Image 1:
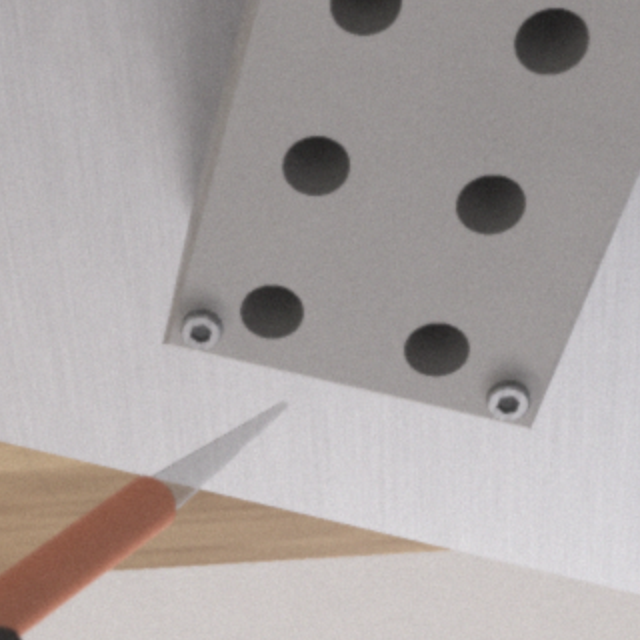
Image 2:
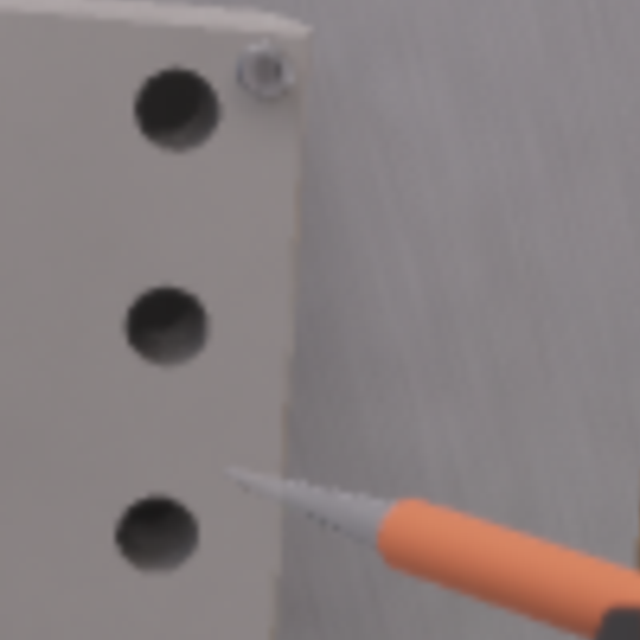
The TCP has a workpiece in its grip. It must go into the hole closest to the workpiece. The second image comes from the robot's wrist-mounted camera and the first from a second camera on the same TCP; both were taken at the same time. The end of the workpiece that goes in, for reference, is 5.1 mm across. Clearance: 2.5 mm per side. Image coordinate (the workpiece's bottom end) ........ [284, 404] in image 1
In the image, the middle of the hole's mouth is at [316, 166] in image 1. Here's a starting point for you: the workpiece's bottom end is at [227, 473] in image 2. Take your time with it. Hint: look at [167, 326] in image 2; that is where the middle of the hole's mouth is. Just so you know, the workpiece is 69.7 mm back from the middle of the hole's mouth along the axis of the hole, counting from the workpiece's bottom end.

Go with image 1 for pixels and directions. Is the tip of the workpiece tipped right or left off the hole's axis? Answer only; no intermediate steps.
Right
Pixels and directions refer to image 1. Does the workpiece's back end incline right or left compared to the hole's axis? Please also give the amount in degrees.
28° left
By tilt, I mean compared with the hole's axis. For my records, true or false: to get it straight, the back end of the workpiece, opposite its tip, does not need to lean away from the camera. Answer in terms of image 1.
False
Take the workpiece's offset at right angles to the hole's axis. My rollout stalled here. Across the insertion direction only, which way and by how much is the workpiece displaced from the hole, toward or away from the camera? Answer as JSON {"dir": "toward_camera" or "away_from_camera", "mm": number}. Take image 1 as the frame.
{"dir": "toward_camera", "mm": 3.1}
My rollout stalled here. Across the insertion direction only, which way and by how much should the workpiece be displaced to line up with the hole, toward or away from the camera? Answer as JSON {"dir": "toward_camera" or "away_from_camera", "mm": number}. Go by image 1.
{"dir": "away_from_camera", "mm": 3.1}
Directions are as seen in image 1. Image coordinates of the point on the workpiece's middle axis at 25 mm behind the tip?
[169, 488]
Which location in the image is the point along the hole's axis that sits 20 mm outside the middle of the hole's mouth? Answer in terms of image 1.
[308, 230]
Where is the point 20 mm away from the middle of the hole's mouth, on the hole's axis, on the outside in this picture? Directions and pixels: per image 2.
[180, 354]
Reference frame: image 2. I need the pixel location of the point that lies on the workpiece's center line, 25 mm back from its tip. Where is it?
[383, 527]
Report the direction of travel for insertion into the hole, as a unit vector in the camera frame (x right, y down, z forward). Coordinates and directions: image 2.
[-0.31, -0.23, 0.92]
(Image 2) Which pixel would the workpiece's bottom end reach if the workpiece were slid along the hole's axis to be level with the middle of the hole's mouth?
[172, 350]
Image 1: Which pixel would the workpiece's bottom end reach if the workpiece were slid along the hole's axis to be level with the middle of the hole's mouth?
[316, 147]
